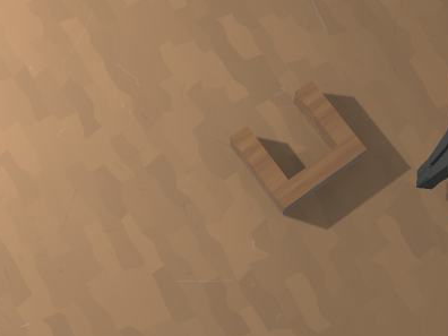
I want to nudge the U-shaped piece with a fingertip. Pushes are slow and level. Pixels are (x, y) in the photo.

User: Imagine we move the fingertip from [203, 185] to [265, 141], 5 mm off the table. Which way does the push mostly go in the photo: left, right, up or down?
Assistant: right

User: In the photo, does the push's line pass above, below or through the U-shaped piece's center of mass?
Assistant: Above it

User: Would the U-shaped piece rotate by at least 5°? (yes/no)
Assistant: yes
